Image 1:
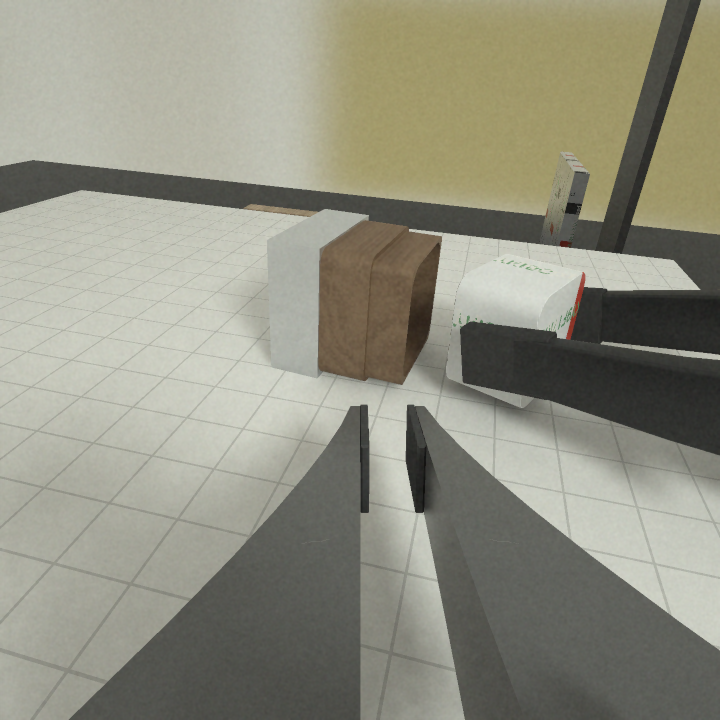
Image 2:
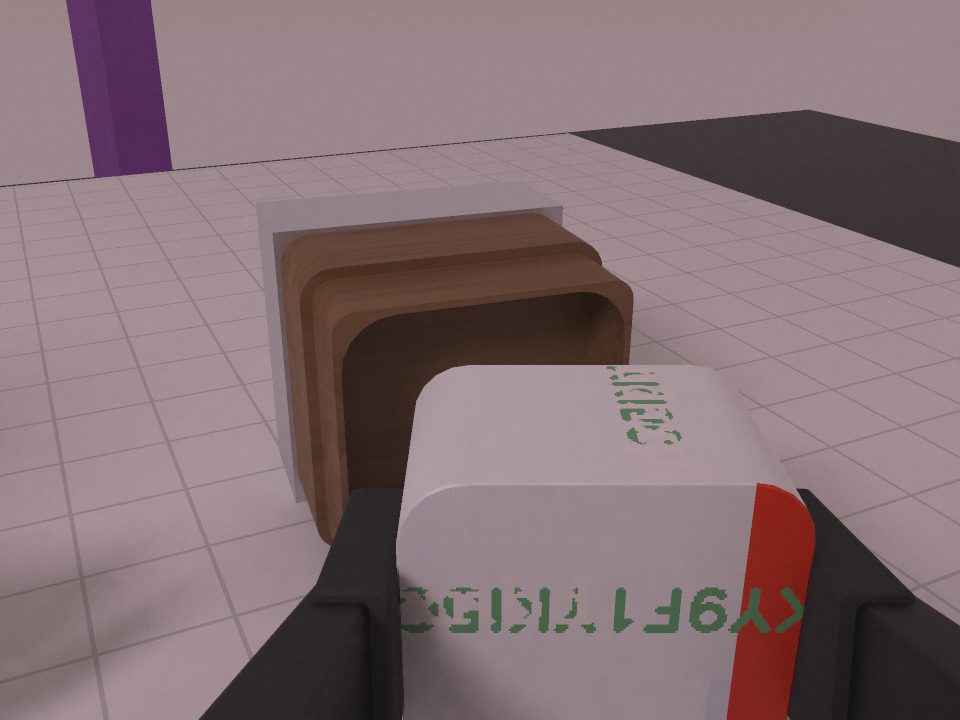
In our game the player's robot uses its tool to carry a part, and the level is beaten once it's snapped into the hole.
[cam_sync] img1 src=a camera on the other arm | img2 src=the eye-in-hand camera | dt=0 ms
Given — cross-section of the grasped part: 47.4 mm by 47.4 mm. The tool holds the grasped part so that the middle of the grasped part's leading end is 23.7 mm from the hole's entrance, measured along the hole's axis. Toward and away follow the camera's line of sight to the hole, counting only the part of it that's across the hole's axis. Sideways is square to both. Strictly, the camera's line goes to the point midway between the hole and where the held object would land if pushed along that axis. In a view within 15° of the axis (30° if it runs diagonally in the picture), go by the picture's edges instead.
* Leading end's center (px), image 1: (478, 315)
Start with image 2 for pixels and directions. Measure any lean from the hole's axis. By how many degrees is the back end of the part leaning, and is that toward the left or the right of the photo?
16°, toward the left.
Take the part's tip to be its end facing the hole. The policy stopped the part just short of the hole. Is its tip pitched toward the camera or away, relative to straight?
Its tip is pitched away from the camera.
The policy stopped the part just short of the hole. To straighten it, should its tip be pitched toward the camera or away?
Its tip should be pitched toward the camera.
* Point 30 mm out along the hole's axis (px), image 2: (561, 534)
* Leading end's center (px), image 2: (574, 508)
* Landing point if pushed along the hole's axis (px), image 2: (516, 437)
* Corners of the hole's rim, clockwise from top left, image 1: (441, 237), (428, 335), (401, 384), (414, 271)
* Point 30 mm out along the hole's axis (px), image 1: (492, 321)
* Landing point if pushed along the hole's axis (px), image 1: (424, 305)
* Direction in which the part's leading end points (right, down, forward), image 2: [0.00, -0.39, 0.92]
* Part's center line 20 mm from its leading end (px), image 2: (587, 589)
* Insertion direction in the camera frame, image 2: [-0.34, -0.39, 0.86]
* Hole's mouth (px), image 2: (489, 438)
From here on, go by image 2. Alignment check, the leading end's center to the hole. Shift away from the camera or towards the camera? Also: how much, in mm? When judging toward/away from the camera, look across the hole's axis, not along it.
Towards, 3 mm
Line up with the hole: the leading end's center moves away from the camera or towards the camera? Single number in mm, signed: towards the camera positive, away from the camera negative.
3
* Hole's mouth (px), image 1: (422, 308)
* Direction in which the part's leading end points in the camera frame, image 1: [-0.77, -0.33, 0.54]
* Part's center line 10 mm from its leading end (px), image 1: (500, 322)
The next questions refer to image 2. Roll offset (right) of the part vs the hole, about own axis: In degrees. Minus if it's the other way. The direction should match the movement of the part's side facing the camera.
0
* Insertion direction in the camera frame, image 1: [-0.94, -0.21, 0.27]
